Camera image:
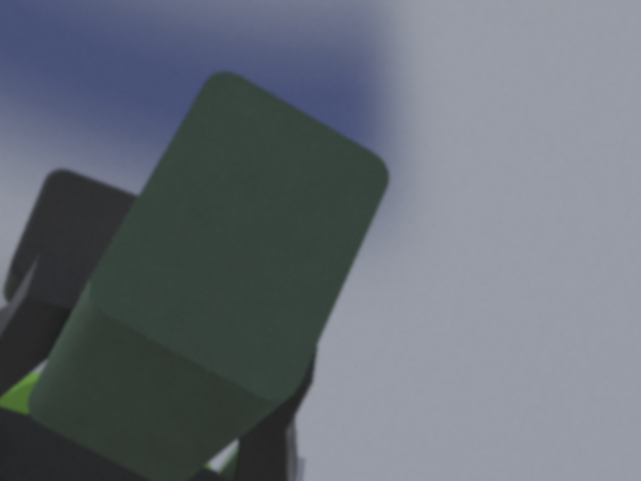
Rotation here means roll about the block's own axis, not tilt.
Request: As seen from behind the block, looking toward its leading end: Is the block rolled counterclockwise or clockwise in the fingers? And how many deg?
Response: 11° counterclockwise
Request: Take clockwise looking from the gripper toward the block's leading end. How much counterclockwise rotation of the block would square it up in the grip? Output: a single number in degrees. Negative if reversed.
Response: -11
